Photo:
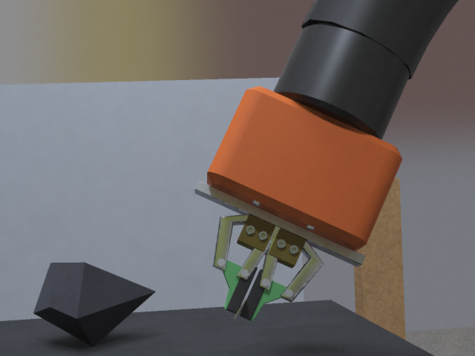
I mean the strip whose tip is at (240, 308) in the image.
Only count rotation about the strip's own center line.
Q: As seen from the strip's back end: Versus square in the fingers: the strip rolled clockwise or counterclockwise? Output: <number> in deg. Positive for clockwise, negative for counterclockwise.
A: -8

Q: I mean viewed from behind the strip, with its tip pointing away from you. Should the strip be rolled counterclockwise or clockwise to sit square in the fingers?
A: Clockwise
